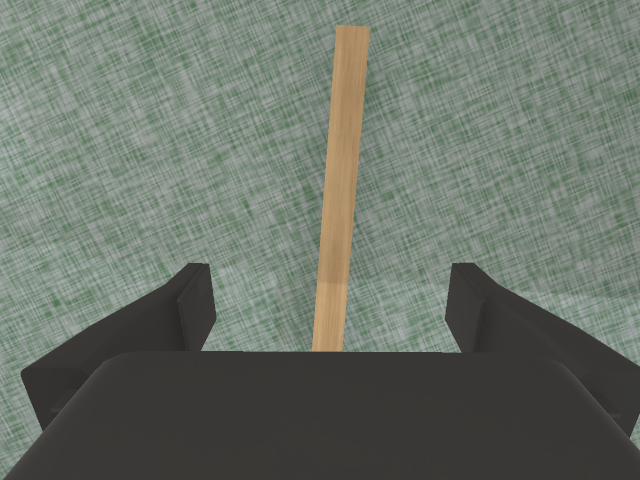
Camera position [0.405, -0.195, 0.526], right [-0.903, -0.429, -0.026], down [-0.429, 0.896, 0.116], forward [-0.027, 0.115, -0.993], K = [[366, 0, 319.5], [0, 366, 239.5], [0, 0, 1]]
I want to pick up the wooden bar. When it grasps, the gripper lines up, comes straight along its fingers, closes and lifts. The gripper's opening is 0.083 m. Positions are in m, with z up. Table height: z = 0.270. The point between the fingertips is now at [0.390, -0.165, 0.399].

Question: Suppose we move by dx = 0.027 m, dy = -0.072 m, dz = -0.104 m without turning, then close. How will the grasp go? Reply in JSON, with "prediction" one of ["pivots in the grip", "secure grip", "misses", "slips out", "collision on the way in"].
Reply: {"prediction": "misses"}
